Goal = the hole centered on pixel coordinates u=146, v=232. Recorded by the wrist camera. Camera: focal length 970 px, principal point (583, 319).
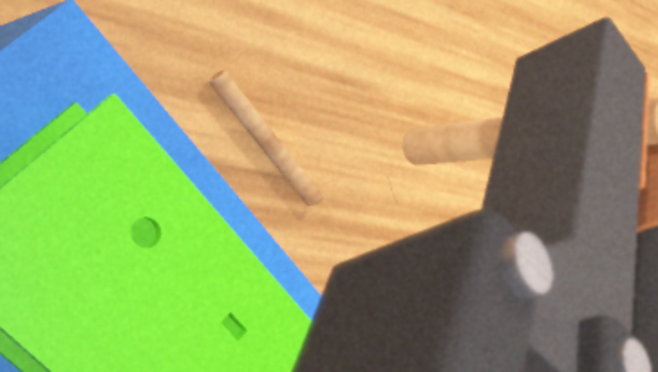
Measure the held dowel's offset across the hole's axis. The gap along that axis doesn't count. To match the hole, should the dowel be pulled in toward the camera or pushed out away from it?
Pulled in
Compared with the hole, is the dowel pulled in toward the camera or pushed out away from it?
Pushed out
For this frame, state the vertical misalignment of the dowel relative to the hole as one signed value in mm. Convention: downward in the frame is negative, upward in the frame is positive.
+10.3 mm
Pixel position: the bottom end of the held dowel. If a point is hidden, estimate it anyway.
(414, 147)
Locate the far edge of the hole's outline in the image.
(161, 231)
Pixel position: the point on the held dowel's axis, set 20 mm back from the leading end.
(525, 135)
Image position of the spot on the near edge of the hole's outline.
(130, 233)
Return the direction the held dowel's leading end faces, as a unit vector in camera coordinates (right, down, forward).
[-0.80, -0.03, 0.60]
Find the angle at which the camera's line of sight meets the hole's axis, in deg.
26
